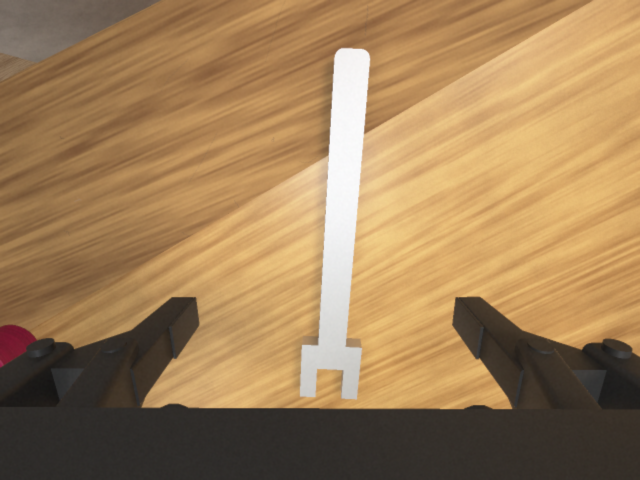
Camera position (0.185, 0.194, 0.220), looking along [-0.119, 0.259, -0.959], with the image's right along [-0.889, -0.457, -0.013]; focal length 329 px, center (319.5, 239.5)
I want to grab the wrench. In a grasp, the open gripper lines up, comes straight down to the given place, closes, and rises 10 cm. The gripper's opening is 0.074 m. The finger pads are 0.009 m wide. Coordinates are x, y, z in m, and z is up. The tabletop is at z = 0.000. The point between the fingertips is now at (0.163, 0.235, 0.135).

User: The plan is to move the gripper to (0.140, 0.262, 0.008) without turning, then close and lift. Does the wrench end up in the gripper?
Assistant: Yes

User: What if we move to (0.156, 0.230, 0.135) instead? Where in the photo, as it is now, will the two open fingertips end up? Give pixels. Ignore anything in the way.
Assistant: (230, 307) and (487, 307)

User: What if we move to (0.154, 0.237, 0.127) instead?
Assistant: (233, 316) and (466, 316)

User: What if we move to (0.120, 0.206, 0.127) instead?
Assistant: (375, 280) and (619, 280)

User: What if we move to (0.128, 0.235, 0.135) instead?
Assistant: (307, 360) and (553, 360)
